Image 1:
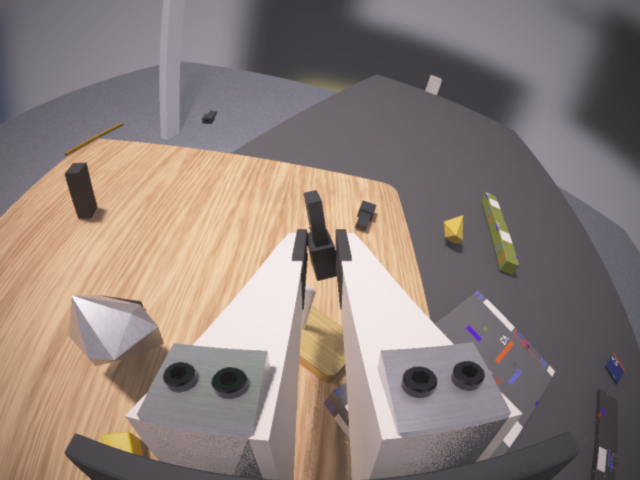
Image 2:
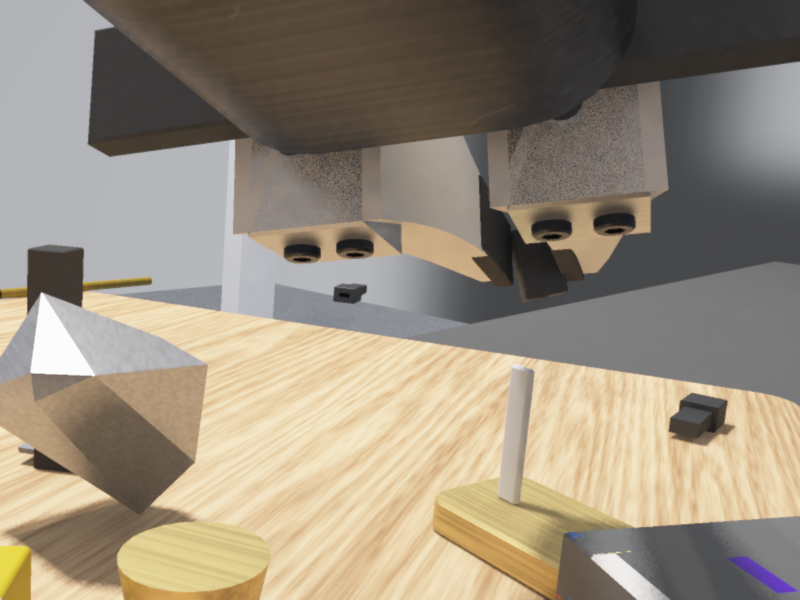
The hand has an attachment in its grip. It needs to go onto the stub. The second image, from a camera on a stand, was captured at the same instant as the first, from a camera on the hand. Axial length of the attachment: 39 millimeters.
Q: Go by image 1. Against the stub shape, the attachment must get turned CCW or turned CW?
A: CCW
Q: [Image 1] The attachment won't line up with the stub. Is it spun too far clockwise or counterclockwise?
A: It's spun 42° too far clockwise.
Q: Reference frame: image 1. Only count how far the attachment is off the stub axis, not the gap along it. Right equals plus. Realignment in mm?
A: -4.2 mm
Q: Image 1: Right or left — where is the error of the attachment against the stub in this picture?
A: Right
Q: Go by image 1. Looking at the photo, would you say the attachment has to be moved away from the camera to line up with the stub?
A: Yes
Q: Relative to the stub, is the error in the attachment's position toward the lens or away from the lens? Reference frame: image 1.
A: Toward the lens
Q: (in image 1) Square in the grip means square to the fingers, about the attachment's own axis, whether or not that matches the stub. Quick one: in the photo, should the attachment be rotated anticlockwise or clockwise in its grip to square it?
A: It should be rotated clockwise in its grip.
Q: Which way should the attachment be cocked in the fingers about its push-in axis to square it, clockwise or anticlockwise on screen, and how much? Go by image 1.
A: clockwise, 12°
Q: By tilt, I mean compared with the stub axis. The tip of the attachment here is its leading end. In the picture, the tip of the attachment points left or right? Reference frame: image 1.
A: right
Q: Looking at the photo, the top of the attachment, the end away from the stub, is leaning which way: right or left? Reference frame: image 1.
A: left
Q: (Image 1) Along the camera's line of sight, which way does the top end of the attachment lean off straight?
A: Away from the camera
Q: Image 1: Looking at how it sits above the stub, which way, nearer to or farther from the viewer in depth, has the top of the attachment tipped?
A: Away from the viewer
